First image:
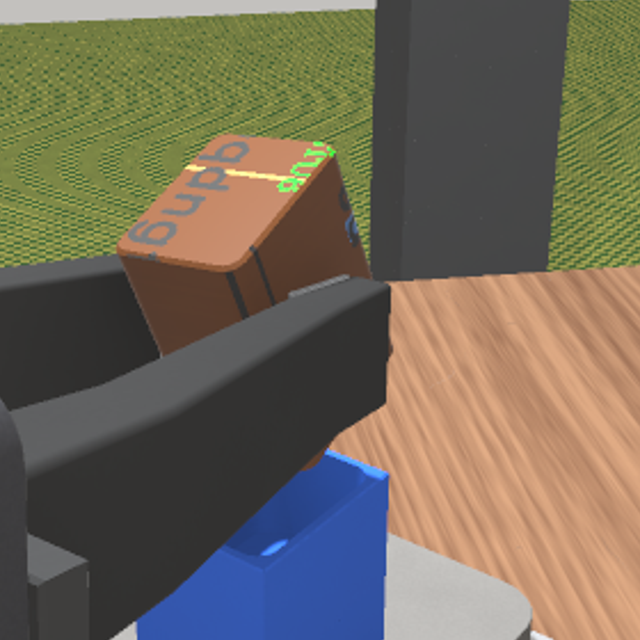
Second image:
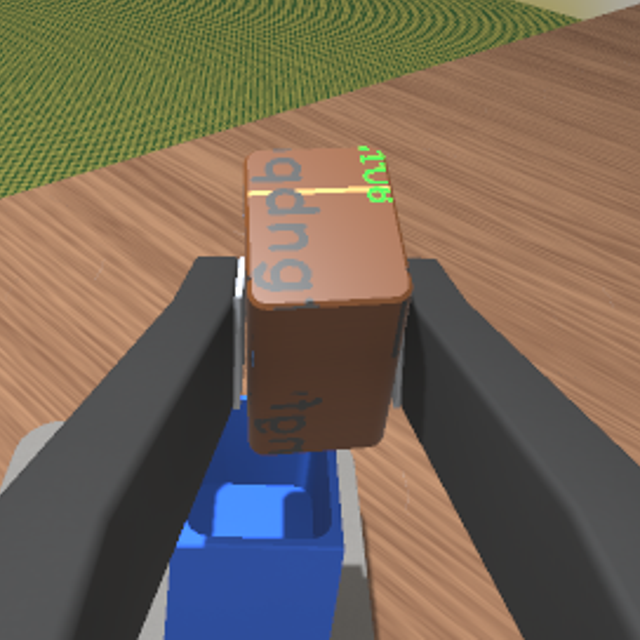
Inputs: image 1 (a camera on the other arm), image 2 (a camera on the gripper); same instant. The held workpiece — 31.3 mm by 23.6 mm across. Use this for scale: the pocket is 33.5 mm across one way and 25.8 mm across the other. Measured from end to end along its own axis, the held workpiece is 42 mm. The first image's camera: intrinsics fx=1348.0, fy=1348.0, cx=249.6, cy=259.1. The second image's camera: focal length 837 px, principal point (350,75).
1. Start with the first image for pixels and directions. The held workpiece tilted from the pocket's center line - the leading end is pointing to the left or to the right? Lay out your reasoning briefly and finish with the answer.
Leading end at (297,395)
30 mm back along its center line: (247,258)
If it were straight, that would be at (298,231)
The difference has a component of 50.2 px to the left
At about 6.33 px/mm, that's 50.2 / 6.33 = 7.9 mm
Its top leans asin(7.9 / 30) = 15° that way, so its leading end points to the right
=> Right
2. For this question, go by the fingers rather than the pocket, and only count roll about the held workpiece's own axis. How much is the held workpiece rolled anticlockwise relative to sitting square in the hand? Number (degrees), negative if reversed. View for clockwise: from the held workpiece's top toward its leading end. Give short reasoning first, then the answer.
Across its leading end, its midline runs from (244,383) to (354,408)
Square in the fingers, that would run from (246,380) to (351,411)
So it's rolled about 4° anticlockwise
=> 4
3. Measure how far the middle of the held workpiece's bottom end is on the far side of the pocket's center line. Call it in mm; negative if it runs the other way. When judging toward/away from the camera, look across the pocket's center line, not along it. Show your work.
The first image: leading end at (297,395), pocket at (262,490)
The second image: leading end at (310,370), pocket at (261,462)
Let g be the gap along the axis, d the offset away from the first image's camera, and s the offset to the right in the first image
s ≈ 6.2 mm
In the first image it looks 15.7 mm out along the axis: 0.83 g + 0.55 d - 0.01 s = 15.7
In the second image it looks 7.1 mm across the axis (right is positive): -0.66 d + 0.75 s = 7.1
Solving: g = 21.5 mm, d = -3.7 mm
=> -3.7
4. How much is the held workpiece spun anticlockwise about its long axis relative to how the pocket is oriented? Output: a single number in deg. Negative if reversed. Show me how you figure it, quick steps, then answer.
Across its leading end, its midline runs from (244,383) to (354,408)
Matched to the pocket, that would run from (246,380) to (351,411)
So it's rolled about 4° anticlockwise
=> 4
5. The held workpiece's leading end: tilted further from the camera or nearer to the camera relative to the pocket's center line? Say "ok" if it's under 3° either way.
Further
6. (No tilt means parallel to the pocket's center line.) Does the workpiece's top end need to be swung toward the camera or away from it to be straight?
The top end needs to be swung away from the camera.
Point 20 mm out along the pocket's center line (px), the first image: (261,391)
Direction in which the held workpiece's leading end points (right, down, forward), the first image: [0.28, 0.77, 0.57]
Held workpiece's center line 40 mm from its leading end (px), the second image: (322,228)
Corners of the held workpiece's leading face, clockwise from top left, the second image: (248,304), (360,298), (382,444), (252,454)
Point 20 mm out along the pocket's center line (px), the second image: (271,376)
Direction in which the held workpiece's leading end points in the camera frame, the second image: [-0.07, 0.77, 0.63]
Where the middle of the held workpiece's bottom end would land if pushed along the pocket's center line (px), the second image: (298,460)
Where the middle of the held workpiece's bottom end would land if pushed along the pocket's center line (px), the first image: (297,501)
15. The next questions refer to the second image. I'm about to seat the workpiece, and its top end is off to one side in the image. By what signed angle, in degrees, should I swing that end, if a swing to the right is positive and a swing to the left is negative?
2°
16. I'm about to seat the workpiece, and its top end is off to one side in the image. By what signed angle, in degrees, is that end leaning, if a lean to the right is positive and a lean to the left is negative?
-2°
